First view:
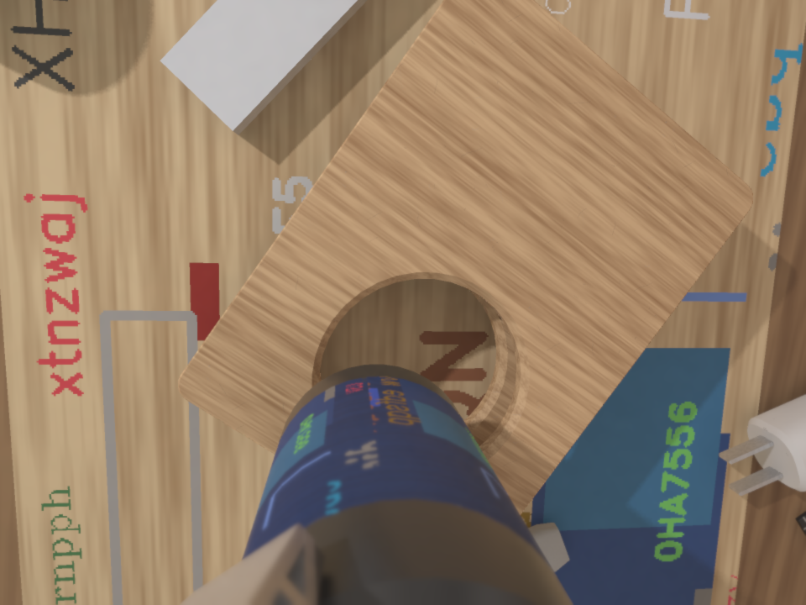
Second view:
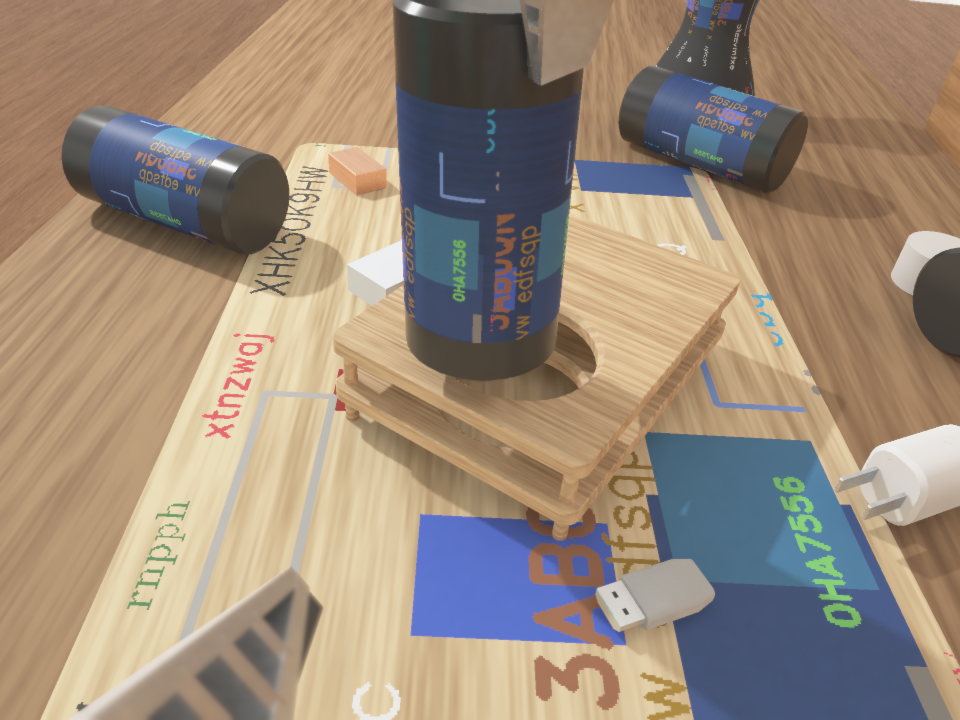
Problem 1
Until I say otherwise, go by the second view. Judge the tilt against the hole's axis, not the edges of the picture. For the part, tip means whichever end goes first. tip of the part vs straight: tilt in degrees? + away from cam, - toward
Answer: -2°
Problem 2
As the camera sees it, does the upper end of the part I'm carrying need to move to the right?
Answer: Yes
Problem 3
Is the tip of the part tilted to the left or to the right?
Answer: The tip is tilted to the right.
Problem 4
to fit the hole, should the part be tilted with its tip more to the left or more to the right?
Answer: left
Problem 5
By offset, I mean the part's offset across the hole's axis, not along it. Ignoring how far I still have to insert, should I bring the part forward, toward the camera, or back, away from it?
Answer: I should bring it back.
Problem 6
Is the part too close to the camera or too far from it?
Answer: Too close
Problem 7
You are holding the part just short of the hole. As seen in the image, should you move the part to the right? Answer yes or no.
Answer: Yes
